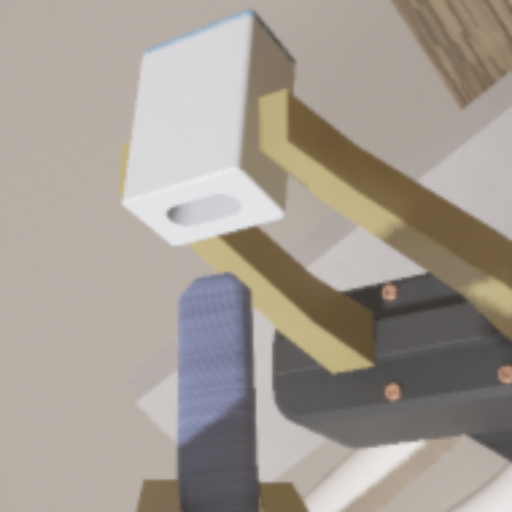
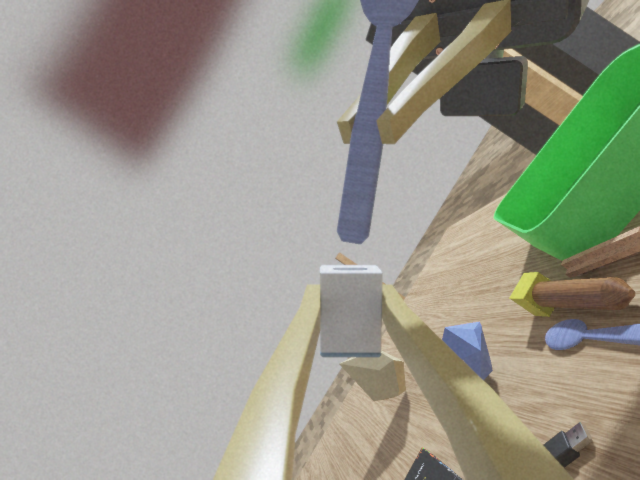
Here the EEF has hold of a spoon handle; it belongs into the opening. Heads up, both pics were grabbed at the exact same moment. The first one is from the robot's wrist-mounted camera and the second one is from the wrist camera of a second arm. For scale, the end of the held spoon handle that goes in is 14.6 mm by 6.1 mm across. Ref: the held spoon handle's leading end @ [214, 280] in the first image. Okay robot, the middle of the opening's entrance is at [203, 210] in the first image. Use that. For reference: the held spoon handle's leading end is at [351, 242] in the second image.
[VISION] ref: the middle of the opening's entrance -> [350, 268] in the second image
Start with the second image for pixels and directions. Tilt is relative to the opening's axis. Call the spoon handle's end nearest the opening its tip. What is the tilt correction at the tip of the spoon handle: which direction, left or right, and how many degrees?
Right, 8°
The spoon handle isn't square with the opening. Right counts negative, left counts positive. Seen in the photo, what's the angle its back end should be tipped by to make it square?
8°
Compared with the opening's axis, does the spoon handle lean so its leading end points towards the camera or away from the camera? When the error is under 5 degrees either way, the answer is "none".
none
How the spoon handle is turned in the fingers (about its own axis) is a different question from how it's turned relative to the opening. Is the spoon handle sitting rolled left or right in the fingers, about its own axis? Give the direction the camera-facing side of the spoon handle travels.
Right
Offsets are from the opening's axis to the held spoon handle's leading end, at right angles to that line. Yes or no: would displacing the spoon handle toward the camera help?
No
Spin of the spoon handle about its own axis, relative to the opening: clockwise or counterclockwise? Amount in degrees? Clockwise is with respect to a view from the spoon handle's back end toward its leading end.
Clockwise, 16 degrees
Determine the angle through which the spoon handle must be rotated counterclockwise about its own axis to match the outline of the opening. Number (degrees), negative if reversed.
16
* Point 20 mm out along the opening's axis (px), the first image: [194, 300]
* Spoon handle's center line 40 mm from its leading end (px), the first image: [217, 464]
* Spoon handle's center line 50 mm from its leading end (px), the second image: [368, 129]
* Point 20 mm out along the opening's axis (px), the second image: [350, 225]
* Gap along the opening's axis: 12.6 mm
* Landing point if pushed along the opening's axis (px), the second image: [351, 271]
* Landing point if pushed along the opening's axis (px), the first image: [219, 225]
